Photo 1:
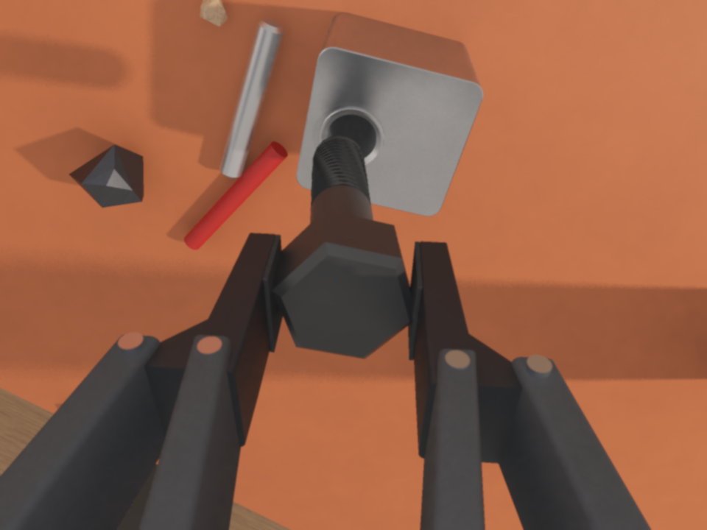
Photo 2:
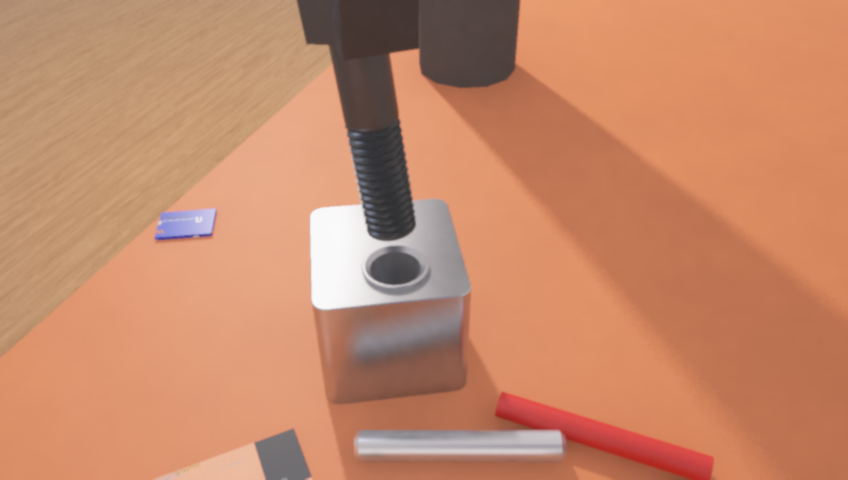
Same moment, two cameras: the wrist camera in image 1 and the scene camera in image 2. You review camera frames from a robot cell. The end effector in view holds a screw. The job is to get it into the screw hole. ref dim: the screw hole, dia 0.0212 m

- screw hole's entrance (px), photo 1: (351,140)
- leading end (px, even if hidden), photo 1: (338,159)
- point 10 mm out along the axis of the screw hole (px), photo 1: (349,150)
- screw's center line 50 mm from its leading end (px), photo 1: (341,219)
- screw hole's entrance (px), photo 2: (395,264)
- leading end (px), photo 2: (391,227)
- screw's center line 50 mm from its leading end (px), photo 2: (370,109)
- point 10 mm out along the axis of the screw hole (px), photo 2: (394,245)
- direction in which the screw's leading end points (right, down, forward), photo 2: [0.12, 0.82, 0.56]
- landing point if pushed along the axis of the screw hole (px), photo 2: (393,271)
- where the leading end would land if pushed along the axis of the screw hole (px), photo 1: (342,135)
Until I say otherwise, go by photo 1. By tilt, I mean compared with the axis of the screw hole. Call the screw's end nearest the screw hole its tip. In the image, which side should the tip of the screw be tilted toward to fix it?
Right
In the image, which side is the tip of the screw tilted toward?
Left
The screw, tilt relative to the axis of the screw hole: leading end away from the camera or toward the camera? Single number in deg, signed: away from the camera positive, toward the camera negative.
6
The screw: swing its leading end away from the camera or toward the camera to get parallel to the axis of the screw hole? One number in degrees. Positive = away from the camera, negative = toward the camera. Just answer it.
-6
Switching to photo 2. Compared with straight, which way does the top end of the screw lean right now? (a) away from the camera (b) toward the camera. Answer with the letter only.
a
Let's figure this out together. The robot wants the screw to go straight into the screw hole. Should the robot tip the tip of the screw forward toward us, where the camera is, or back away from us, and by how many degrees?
Back away from us, 4 degrees.
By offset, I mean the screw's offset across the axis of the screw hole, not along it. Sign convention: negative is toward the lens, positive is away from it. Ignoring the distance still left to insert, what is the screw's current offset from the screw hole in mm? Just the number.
-4.0
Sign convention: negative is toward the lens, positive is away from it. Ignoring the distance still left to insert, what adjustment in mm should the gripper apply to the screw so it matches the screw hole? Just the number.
4.0
